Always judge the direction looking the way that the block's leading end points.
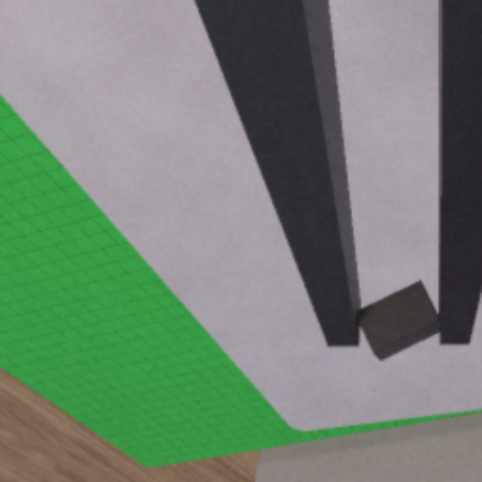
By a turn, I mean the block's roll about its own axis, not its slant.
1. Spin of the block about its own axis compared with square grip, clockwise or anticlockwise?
anticlockwise
